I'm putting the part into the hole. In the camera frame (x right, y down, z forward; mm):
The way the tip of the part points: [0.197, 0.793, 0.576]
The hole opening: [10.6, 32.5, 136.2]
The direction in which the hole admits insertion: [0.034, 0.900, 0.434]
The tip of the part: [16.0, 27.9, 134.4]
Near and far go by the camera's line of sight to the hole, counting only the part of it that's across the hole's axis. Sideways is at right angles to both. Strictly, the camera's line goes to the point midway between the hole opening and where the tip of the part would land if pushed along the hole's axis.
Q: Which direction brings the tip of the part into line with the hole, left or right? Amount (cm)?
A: 0.6 cm left

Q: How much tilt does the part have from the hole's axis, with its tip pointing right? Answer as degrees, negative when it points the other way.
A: 8

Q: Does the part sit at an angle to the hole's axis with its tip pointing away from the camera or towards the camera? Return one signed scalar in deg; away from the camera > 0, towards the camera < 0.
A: 11

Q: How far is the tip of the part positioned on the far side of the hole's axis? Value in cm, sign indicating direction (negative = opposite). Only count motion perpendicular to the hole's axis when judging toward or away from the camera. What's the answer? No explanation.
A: 0.1
